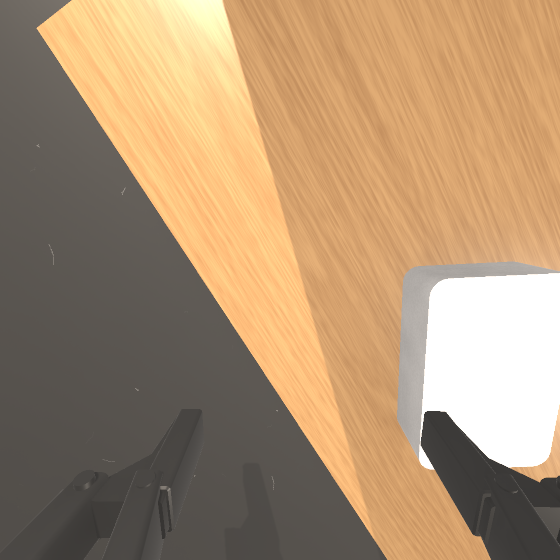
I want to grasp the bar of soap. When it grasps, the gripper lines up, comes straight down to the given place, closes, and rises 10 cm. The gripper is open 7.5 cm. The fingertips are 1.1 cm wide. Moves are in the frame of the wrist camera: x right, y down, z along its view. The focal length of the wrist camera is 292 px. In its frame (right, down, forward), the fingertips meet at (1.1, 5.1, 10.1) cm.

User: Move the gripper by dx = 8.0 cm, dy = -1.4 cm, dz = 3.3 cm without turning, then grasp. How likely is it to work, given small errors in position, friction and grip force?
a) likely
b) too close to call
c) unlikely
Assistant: a

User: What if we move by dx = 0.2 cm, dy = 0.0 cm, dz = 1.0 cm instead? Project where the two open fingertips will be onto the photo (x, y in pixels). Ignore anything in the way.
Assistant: (215, 412) and (413, 414)

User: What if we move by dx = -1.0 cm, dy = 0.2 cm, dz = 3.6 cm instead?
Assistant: (202, 393) and (363, 394)

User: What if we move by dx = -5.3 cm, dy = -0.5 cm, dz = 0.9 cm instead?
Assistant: (69, 400) and (268, 402)
